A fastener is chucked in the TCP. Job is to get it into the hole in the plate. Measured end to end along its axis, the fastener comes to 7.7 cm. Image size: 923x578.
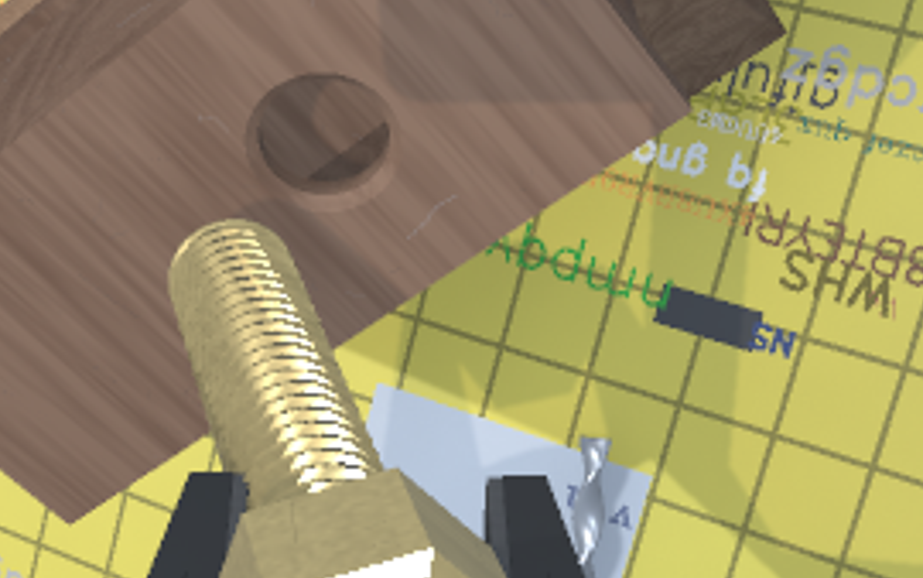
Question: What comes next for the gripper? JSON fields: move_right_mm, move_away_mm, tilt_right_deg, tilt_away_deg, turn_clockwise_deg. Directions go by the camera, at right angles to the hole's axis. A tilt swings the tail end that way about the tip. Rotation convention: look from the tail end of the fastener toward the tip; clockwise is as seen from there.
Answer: {"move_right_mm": 10.4, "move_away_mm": -5.1, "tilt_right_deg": -13, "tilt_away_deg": 7, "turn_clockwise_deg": 0}
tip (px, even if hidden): (230, 274)
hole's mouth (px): (323, 144)
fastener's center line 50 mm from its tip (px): (315, 509)
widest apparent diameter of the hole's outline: 132 px
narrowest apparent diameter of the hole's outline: 116 px
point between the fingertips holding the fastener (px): (368, 504)
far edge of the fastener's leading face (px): (228, 325)
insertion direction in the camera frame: [-0.01, -0.64, 0.77]
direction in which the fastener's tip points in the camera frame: [-0.25, -0.56, 0.79]
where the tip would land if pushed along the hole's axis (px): (242, 170)
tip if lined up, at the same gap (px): (318, 247)
